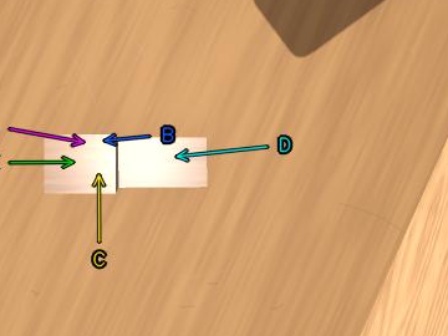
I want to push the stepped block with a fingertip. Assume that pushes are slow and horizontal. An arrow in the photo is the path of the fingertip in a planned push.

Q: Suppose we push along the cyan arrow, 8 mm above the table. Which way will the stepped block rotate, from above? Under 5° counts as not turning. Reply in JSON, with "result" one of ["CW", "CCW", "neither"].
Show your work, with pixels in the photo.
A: The push goes from (267, 146) to (177, 156).
In the photo, it goes mostly left.
The center of mass is at (103, 163).
The push's line passes through the center of mass.
Pushing left, through the center of mass, slides it with almost no turn.
Answer: {"result": "neither"}
